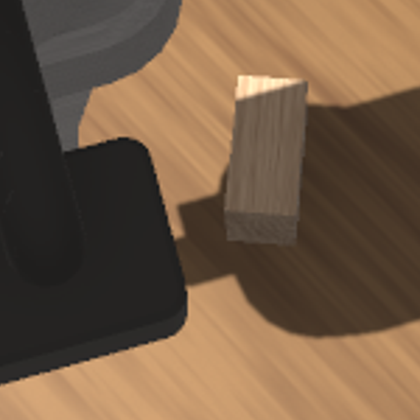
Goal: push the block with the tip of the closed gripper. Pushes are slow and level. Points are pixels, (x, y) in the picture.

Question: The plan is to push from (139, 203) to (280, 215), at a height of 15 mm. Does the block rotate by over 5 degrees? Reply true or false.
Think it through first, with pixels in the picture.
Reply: In the picture, it goes mostly right.
The center of mass is at (267, 160).
The push's line passes below the center of mass.
Pushing right, below the center of mass, turns it counterclockwise.
Answer: true
